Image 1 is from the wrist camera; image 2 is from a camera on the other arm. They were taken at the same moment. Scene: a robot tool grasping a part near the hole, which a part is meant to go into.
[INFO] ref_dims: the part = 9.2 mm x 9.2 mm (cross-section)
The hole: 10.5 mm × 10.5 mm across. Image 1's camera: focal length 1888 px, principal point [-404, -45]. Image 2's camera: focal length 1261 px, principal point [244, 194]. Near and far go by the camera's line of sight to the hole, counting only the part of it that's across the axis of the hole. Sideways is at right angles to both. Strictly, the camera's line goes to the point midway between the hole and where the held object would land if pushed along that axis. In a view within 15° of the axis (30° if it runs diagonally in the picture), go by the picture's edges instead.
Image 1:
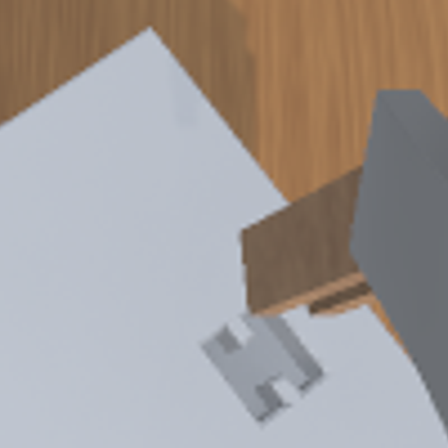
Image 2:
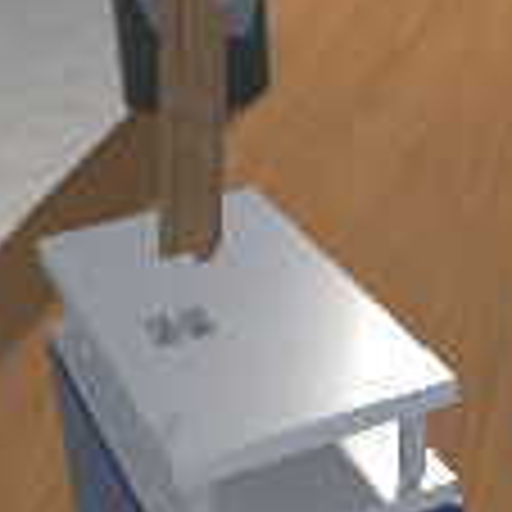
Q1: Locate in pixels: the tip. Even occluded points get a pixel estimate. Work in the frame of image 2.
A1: [190, 249]
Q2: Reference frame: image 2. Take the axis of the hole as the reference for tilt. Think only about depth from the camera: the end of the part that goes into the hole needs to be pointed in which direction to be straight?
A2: Away from the camera
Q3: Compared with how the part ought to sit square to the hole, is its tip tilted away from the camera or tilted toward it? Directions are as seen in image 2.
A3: Toward it
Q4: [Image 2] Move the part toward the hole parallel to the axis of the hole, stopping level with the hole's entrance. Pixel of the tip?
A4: [199, 343]
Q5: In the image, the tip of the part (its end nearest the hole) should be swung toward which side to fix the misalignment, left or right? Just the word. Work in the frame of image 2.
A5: right
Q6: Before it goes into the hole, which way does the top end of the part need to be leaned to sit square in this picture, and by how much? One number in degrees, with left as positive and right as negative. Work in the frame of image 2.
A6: 6°
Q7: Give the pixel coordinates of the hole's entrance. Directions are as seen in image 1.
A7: [265, 358]
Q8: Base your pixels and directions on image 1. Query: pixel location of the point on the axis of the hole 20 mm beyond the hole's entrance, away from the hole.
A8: [344, 326]
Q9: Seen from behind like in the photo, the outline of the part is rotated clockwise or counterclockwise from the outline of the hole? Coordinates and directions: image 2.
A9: clockwise
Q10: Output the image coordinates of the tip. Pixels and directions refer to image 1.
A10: [286, 273]
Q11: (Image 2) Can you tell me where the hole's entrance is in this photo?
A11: [178, 324]
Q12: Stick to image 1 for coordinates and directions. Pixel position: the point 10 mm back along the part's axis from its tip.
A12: [320, 258]
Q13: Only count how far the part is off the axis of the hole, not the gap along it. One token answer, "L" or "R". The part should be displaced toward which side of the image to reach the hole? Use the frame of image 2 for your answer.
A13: L
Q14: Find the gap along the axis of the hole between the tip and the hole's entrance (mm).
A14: 19.3
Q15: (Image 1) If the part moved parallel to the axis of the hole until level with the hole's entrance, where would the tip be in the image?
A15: [215, 308]
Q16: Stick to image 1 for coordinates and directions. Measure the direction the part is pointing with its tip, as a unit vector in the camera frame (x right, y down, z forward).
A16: [0.00, 0.31, 0.95]
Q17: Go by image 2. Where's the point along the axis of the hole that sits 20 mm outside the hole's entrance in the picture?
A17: [168, 229]
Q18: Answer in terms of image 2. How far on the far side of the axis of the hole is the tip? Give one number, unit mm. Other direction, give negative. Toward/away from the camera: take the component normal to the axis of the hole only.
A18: -7.0
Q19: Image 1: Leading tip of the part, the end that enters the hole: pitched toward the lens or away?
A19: Away
